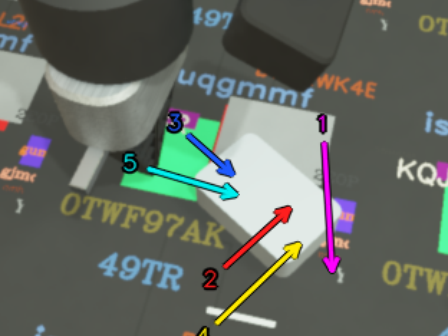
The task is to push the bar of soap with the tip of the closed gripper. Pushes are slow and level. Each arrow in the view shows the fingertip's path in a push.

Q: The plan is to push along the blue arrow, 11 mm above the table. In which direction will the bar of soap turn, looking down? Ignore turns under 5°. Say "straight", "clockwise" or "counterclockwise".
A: straight
